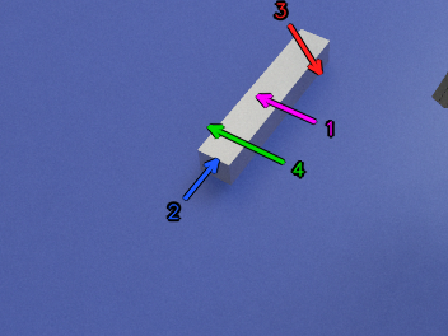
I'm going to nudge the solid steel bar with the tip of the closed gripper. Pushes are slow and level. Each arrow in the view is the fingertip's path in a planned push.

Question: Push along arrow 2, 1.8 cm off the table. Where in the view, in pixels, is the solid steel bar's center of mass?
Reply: (268, 102)

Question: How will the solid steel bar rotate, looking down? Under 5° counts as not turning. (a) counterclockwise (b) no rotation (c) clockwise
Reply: b
